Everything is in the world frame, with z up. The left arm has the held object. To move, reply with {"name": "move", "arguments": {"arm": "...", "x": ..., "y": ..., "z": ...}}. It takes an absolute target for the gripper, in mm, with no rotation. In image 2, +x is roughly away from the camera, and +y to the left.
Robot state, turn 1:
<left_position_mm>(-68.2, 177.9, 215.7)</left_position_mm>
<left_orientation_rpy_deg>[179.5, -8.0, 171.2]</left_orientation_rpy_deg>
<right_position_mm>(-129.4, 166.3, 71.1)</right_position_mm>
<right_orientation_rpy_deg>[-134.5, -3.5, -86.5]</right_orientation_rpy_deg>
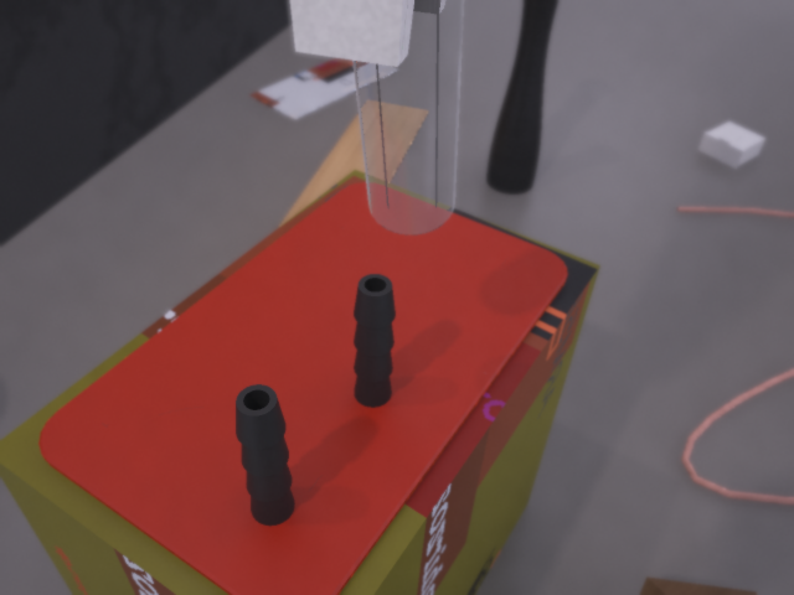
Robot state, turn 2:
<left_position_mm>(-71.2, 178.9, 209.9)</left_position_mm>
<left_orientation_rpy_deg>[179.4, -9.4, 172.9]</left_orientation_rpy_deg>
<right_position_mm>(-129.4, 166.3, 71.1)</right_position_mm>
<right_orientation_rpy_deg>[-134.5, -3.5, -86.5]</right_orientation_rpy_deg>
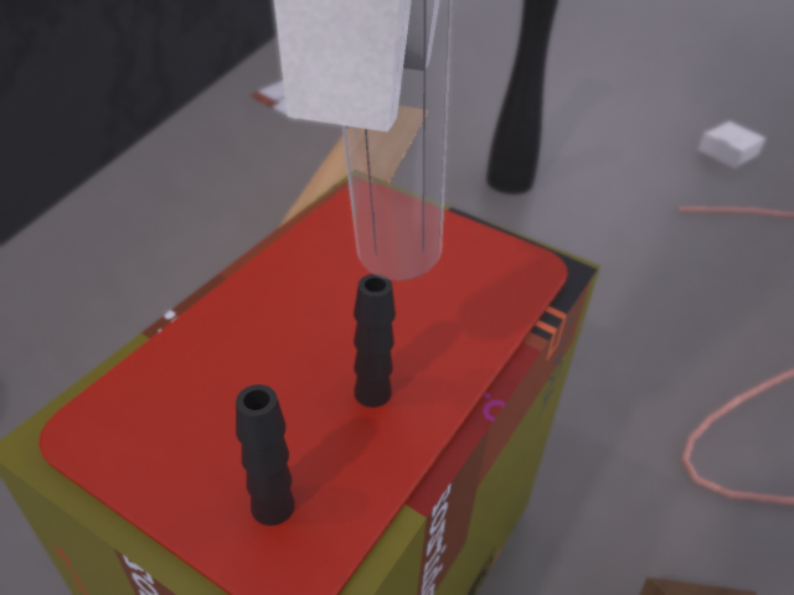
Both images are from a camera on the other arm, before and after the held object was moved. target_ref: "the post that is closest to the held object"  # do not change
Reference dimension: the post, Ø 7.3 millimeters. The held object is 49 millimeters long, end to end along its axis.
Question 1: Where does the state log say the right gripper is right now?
(-129.4, 166.3, 71.1)
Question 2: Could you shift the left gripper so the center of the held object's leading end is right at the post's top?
{"name": "move", "arguments": {"arm": "left", "x": -69.8, "y": 182.6, "z": 200.4}}
